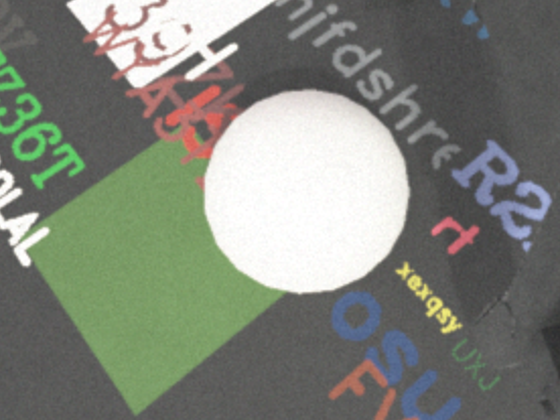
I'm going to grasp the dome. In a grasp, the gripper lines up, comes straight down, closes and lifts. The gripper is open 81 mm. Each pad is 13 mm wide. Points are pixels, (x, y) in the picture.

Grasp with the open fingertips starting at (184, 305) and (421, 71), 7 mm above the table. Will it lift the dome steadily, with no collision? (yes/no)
yes
